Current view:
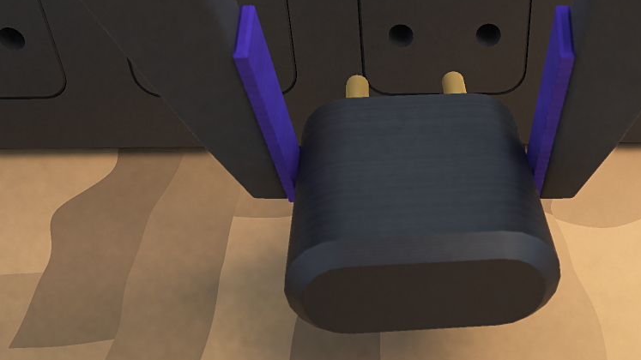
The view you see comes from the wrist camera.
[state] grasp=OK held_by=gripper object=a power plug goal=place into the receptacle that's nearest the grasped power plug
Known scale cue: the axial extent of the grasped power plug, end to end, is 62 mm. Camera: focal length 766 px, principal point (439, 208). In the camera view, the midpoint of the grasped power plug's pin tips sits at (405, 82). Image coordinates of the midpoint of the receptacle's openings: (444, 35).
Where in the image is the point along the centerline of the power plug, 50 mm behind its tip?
(420, 241)
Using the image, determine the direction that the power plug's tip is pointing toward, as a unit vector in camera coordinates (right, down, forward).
[-0.08, -0.60, 0.79]
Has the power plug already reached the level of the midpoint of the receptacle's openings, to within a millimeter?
No
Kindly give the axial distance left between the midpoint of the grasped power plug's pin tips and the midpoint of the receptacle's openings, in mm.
17.9 mm
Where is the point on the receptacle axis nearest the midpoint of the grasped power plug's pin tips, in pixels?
(446, 75)
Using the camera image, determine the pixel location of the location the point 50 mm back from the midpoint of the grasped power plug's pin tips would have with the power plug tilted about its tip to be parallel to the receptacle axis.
(399, 245)
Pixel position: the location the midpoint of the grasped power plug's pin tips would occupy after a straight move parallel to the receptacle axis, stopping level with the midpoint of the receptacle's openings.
(406, 42)
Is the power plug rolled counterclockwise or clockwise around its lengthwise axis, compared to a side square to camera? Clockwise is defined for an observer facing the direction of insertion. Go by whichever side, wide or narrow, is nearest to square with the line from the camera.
Clockwise
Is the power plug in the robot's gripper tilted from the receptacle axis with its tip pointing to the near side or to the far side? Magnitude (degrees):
Far side, 1 deg
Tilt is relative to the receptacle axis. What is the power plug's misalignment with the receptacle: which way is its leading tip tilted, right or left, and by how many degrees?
Left, 4 degrees
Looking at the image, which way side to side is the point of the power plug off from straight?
Left
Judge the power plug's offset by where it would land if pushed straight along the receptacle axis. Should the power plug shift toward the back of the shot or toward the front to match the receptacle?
Toward the front
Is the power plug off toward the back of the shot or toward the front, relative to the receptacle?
Toward the back
